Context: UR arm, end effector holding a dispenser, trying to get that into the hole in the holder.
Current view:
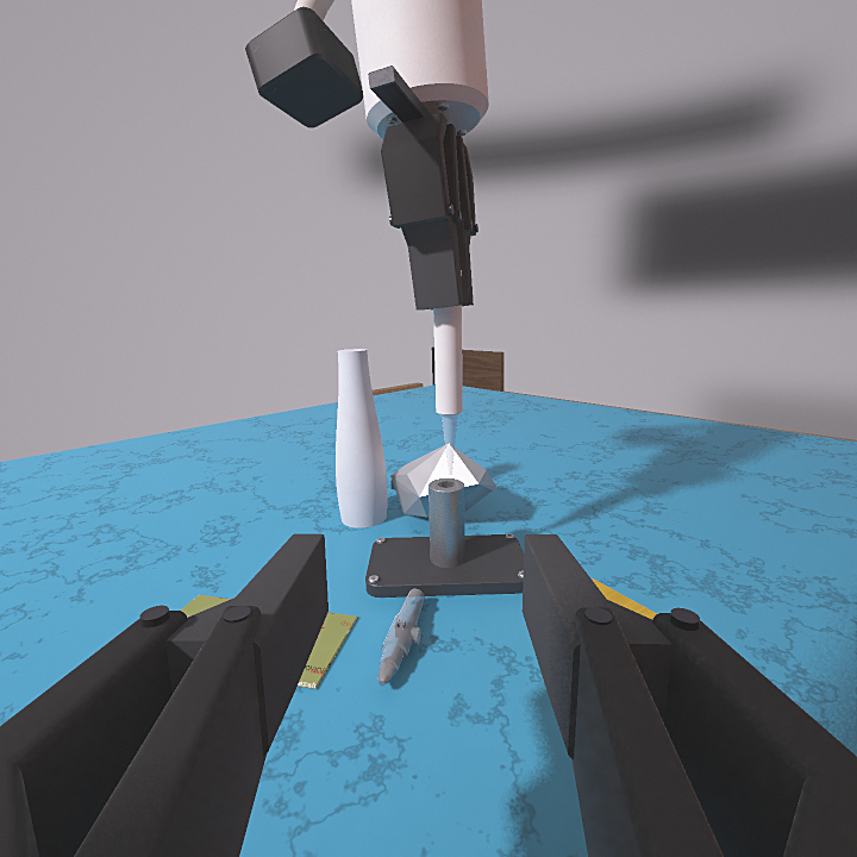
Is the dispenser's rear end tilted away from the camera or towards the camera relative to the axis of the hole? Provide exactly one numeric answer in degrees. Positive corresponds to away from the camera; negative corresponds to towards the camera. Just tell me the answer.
0

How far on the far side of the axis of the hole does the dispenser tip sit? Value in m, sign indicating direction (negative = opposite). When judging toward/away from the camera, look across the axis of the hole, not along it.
-0.001
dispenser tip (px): (450, 474)
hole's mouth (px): (446, 484)
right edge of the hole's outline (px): (455, 484)
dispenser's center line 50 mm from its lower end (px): (449, 392)
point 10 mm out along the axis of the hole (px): (446, 468)

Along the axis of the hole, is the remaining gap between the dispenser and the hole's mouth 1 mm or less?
no
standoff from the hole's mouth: 0.007 m
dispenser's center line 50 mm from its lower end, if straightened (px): (449, 392)
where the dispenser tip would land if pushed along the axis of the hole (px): (450, 484)
